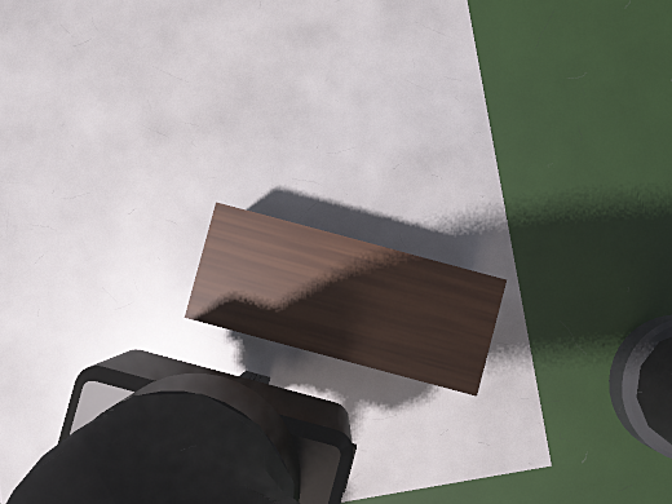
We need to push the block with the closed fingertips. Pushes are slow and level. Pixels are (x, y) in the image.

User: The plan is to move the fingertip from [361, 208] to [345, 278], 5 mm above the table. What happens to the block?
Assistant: It slides along with almost no turn.
